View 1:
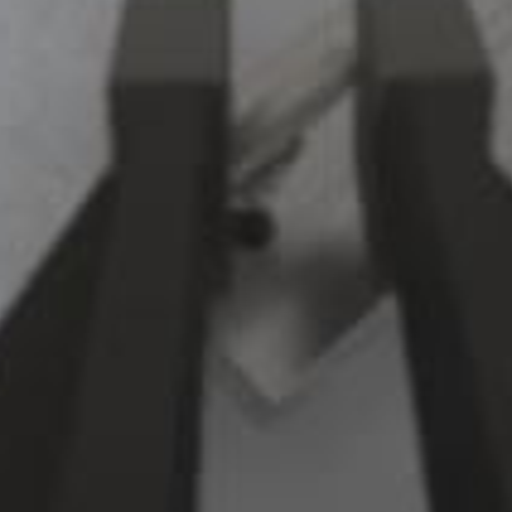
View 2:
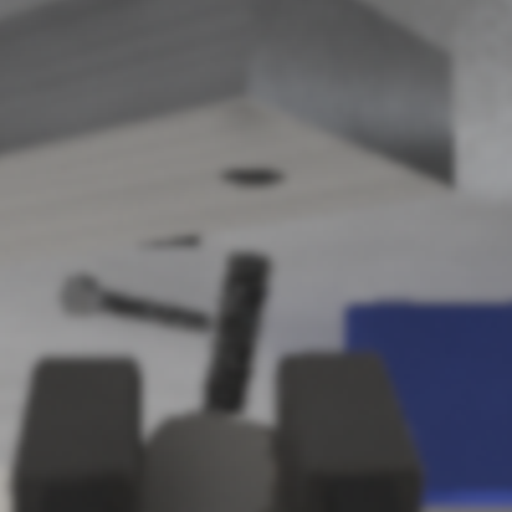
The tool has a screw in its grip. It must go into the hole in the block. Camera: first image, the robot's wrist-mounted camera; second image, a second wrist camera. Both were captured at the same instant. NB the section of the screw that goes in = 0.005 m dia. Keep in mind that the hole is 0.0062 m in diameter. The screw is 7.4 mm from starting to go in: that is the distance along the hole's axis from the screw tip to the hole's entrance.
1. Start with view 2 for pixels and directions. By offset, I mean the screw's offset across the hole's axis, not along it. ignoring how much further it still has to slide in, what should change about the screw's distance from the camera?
make it closer
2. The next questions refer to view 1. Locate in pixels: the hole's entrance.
[251, 226]
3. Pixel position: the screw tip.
[253, 191]
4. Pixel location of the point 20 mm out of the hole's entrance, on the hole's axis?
[260, 158]
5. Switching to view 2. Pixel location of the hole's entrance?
[253, 178]
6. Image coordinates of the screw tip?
[251, 256]
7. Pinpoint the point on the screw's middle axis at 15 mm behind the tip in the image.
[223, 409]
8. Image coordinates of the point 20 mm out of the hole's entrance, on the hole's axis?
[247, 384]
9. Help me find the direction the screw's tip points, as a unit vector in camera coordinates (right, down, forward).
[0.19, -0.94, 0.27]
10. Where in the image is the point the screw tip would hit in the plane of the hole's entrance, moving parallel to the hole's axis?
[253, 182]
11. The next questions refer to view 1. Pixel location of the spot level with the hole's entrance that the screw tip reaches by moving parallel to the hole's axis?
[250, 215]
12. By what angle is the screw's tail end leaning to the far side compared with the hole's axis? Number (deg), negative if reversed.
2
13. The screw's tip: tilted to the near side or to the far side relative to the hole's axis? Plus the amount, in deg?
Near side, 2 degrees
